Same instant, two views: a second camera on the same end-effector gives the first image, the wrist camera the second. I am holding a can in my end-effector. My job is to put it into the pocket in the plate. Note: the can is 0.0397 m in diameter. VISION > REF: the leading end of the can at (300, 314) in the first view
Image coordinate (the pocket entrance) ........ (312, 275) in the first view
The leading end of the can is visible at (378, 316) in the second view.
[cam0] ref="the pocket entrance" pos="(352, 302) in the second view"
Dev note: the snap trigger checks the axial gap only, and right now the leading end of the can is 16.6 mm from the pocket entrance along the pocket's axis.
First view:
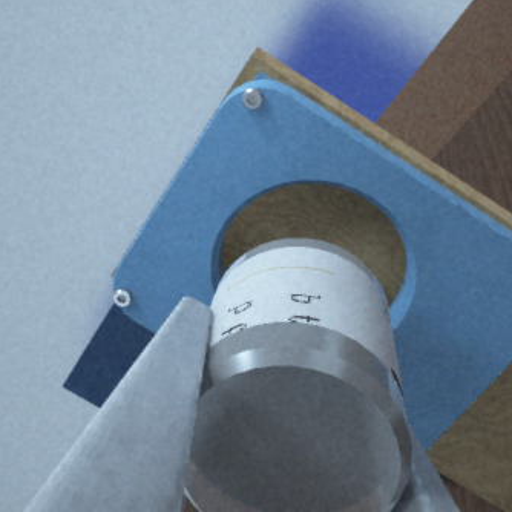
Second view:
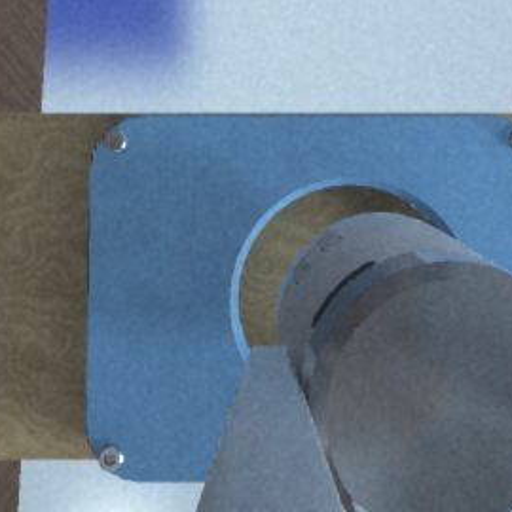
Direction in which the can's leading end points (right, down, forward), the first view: [0.07, -0.26, 0.96]
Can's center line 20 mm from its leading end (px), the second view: (409, 353)
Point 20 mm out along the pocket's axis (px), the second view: (374, 328)
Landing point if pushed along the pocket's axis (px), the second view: (360, 295)
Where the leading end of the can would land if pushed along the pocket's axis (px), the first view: (304, 276)
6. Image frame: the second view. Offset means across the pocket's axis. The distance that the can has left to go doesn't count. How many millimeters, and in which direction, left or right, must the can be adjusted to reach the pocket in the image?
1.6 mm, left
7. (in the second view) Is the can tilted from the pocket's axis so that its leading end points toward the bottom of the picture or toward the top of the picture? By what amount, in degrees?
2.3° up
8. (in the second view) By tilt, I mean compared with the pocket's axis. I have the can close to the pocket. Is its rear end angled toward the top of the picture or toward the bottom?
Bottom
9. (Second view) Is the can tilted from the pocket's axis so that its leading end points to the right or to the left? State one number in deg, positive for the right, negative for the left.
-0.9
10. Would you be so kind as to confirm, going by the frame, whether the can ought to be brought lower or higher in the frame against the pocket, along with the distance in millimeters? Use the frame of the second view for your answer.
Lower, 1.4 mm
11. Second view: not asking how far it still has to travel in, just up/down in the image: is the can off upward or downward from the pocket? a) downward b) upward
b
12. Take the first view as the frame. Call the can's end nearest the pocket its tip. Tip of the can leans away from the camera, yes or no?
Yes
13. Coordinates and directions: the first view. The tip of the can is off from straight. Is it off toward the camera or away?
away
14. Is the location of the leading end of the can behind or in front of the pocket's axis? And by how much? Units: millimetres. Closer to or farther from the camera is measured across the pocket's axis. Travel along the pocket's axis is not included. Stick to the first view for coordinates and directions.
0.4 mm behind
